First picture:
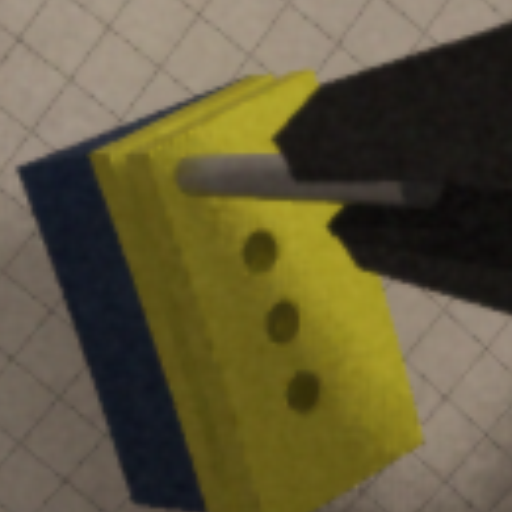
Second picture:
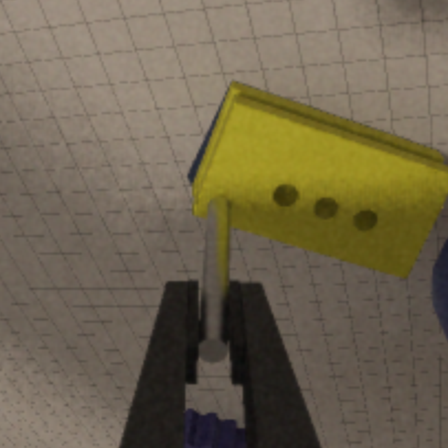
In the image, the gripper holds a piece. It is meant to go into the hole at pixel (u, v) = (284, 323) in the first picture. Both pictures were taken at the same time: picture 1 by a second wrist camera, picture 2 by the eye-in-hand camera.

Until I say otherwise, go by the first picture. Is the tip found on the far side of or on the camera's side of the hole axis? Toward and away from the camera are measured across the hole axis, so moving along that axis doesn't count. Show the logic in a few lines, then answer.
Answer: The first picture: tip at [193, 175], hole at [284, 323]
The second picture: tip at [219, 206], hole at [326, 209]
Let g be the gap along the axis, d the offset away from the first picture's camera, and s the offset downward in the first picture
s ≈ -18.2 mm
In the first picture it looks -15.3 mm out along the axis: 0.55 g + 0.83 d + 0.07 s = -15.3
In the second picture it looks -8.4 mm out along the axis: 0.45 g - 0.34 d + 0.83 s = -8.4
Solving: g = 1.4 mm, d = -17.8 mm
=> camera's side
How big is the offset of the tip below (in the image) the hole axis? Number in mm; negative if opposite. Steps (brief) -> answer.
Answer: Tip at [193, 175], hole at [284, 323]
Gap along the axis ≈ 1.4 mm
Pushed straight in, it lands at [188, 175]
Its miss has a component of 138.2 px up in the image
Scale that way ≈ 7.58 px/mm
Offset = 138.2 / 7.58 = 18.2 mm
=> -18.2
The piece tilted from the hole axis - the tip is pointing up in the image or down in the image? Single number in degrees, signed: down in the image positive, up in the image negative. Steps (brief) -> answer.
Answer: Tip at [193, 175]
20 mm back along its center line: [262, 176]
If it were straight, that would be at [272, 175]
The difference has a component of 2.2 px down in the image
At about 8.55 px/mm, that's 2.2 / 8.55 = 0.3 mm
Its tail end leans asin(0.3 / 20) = 1° that way, so its tip points up in the image
=> -1
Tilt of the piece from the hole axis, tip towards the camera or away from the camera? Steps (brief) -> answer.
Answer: If it were straight, the piece would be seen about 29° from end-on
It's seen about 25° from end-on
Its tail end leans 29 - 25 = 4° towards the camera, so its tip points away from the camera
=> away
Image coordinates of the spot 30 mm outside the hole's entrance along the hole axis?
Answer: [413, 346]
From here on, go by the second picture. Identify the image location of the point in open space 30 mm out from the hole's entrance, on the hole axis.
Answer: [346, 270]
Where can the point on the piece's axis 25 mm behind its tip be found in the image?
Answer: [216, 263]
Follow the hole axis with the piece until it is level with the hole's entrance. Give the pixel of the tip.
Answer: [219, 204]
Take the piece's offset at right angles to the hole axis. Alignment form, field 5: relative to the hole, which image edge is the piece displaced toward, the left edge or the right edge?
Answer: Left edge
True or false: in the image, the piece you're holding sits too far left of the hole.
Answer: True
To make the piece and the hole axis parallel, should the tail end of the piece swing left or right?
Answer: right
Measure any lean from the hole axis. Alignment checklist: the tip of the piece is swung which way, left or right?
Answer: right
